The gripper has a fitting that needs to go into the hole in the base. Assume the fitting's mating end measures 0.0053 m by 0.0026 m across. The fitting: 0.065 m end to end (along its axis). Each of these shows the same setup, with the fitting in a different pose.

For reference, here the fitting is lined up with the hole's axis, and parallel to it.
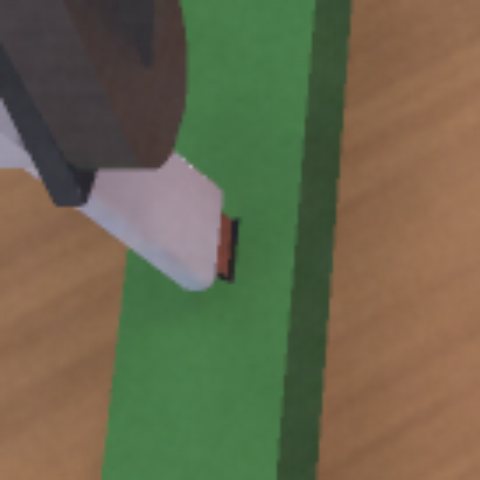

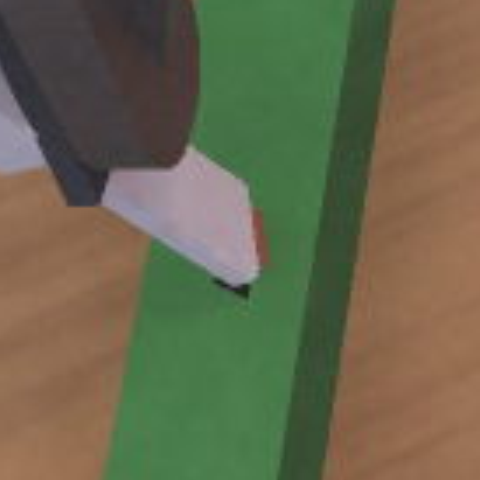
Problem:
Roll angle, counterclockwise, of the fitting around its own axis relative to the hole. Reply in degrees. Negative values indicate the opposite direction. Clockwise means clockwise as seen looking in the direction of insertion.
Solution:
17
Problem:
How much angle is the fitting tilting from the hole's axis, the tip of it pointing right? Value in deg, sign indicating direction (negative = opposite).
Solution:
2
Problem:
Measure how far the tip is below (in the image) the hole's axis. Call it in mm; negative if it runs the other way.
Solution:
-1.8
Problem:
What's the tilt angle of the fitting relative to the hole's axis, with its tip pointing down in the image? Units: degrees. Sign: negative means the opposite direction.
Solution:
0
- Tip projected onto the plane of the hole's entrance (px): (255, 245)
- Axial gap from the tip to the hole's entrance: 0.9 mm
